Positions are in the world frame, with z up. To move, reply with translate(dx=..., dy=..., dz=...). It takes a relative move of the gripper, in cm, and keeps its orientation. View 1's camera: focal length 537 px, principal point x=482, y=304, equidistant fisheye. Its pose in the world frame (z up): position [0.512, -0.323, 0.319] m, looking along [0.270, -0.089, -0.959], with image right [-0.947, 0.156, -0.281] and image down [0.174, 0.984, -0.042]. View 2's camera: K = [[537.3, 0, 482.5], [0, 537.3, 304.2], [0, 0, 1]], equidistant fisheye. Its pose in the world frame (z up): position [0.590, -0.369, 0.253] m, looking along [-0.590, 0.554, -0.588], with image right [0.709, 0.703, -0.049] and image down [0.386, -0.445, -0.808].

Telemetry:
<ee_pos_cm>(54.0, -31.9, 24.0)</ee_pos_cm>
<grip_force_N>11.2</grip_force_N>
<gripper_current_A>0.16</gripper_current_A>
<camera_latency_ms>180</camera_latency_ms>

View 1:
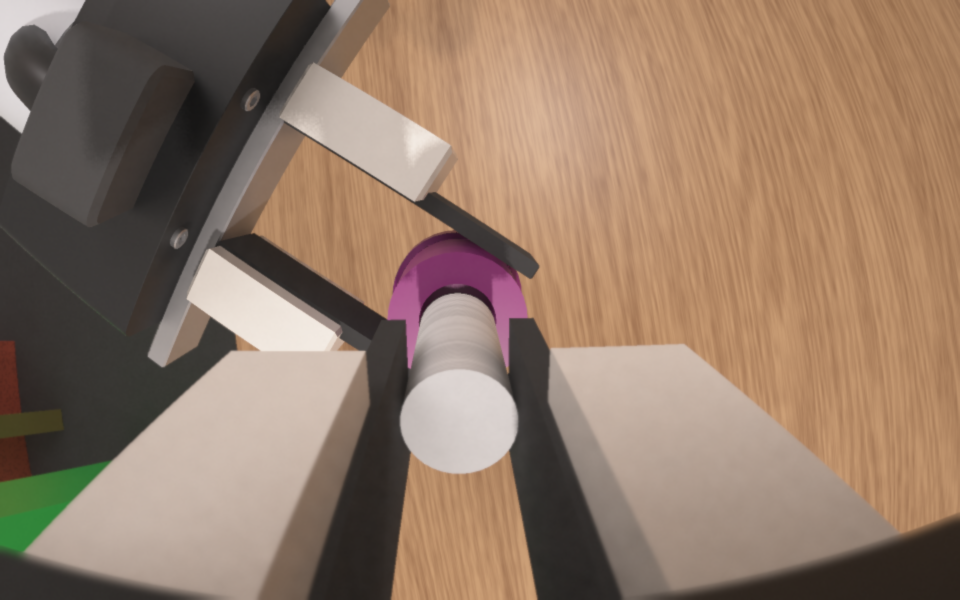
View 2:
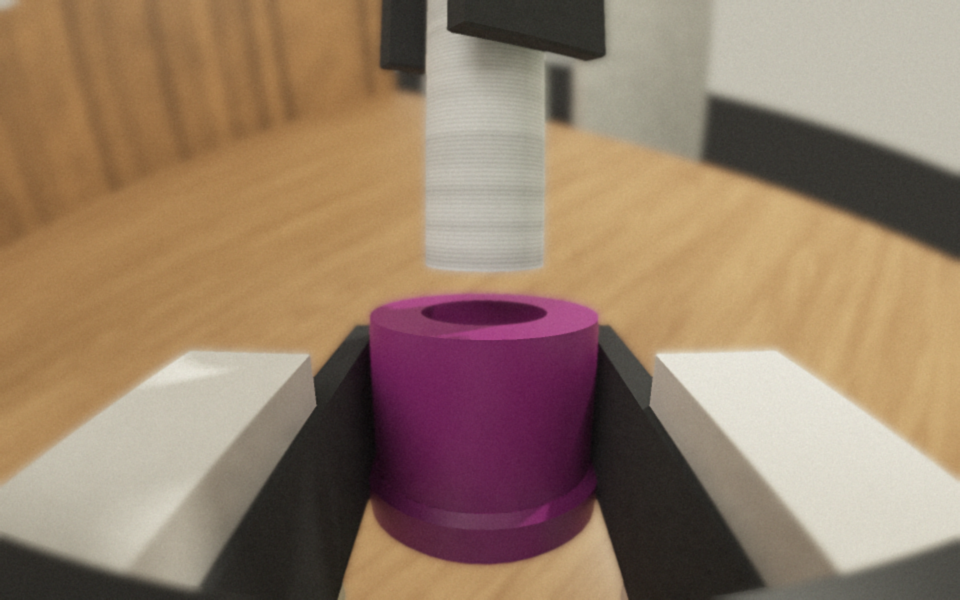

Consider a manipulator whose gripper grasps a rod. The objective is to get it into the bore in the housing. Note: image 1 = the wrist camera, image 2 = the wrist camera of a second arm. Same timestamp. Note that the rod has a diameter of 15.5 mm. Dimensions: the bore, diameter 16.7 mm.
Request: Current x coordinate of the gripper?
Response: 54.0 cm
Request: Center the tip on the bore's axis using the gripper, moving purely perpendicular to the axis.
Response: translate(dx=0.0, dy=0.0, dz=0.0)
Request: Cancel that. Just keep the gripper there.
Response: translate(dx=0.0, dy=0.0, dz=0.0)
